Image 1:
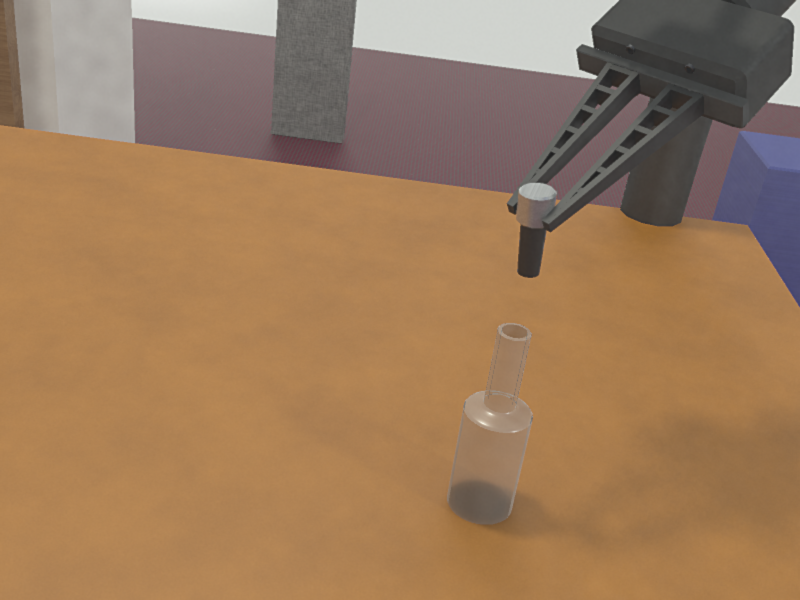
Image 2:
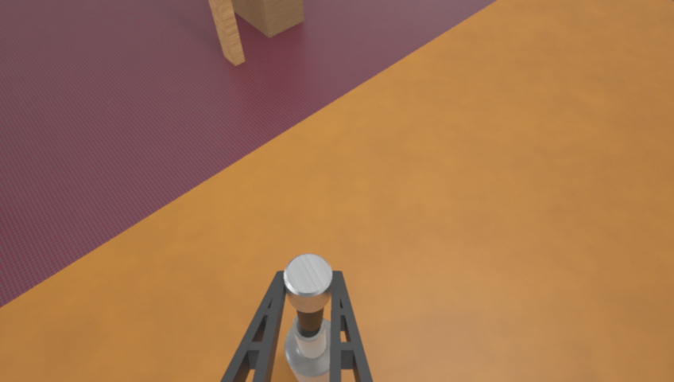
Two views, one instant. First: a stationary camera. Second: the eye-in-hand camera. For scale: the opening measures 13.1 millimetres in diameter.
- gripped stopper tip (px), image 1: (528, 272)
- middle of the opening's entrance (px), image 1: (514, 331)
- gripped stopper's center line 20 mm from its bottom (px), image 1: (532, 236)
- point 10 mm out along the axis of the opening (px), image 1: (518, 314)
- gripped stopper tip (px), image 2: (310, 319)
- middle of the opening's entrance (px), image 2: (308, 324)
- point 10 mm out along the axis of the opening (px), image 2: (307, 319)
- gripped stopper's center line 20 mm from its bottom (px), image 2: (309, 300)
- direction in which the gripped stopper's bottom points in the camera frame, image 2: [-0.03, 0.64, 0.77]
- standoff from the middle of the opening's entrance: 30.7 mm
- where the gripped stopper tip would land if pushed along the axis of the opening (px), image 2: (313, 335)
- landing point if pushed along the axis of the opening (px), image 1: (517, 325)

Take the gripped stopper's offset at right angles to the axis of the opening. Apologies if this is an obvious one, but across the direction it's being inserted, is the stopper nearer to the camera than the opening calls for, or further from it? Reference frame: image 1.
further

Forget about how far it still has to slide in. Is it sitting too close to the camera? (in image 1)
No

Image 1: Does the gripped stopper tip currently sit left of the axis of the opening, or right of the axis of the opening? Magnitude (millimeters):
0.6 mm right

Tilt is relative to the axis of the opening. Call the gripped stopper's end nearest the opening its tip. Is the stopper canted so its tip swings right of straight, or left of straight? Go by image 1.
Right

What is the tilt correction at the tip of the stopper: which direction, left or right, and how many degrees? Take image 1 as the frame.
Left, 4°

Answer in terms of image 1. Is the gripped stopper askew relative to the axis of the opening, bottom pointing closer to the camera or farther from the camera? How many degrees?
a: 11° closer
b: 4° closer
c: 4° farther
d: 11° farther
c

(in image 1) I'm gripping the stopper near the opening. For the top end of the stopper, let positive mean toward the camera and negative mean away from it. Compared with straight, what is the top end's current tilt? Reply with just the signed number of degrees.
4

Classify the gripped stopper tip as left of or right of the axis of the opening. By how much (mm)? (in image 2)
2.8 mm right

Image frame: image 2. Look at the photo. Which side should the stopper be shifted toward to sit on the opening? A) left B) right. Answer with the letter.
A
